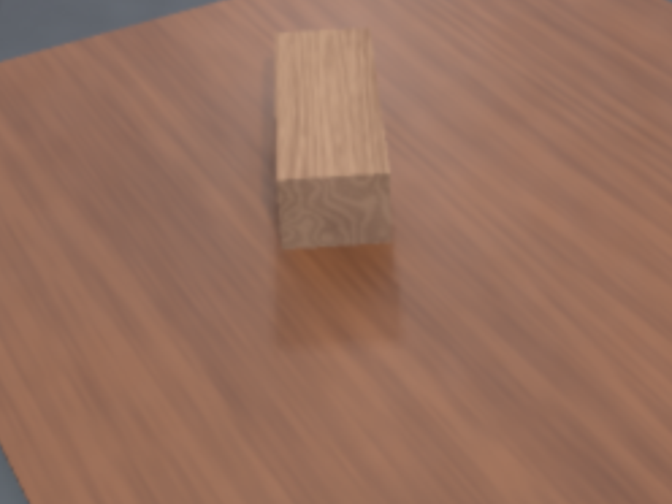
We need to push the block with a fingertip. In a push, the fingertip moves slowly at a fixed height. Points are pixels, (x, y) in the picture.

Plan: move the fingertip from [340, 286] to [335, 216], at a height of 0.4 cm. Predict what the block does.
It slides along with almost no turn.
